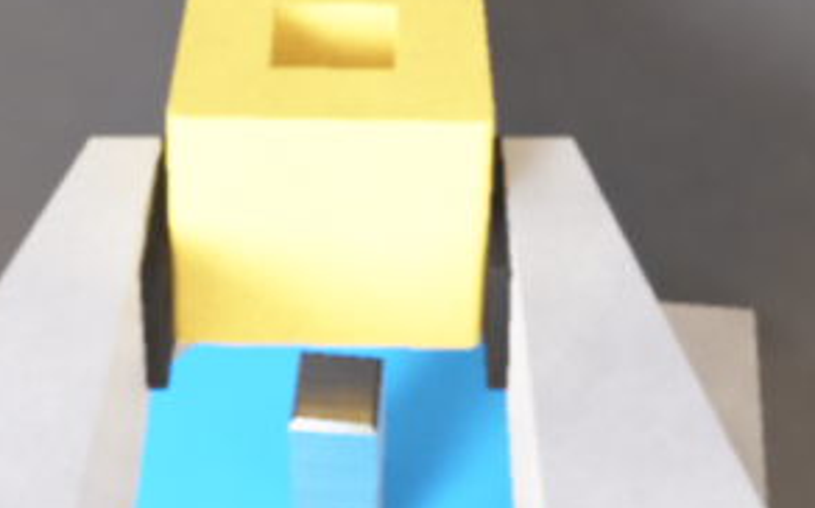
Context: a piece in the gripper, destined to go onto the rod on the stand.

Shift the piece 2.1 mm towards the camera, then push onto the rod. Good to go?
Not yet. That move goes the wrong way. Tilt the piece's tail end 17.8° towards the camera, pivoting on its leading end. Twist it 5.0° clockwise, as seen from its tail end. Move the piece 2.1 mm away from the camera. Then slide it straight on.
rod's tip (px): (337, 388)
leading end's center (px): (331, 251)
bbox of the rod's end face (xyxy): [296, 352, 377, 425]
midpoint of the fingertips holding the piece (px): (333, 189)
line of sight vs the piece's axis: 53.1°
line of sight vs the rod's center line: 31.5°
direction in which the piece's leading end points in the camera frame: [-0.02, 0.93, 0.38]
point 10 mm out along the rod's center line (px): (336, 330)
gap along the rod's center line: 25.5 mm
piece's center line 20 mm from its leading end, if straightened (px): (328, 105)
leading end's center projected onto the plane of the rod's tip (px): (333, 408)
